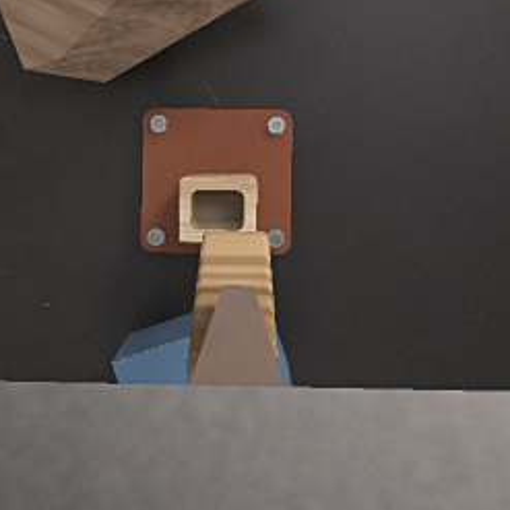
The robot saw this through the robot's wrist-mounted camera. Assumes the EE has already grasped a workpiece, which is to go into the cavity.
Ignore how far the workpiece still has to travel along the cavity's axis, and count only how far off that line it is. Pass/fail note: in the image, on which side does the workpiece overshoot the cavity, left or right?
Right
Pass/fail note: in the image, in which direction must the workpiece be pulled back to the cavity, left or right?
Left
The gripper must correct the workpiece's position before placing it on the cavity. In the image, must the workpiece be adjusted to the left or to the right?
To the left
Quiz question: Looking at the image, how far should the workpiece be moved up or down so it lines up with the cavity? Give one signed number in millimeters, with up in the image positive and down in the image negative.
+5 mm
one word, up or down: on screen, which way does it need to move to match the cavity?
up
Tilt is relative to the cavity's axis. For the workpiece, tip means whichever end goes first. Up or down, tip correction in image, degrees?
Down 21°
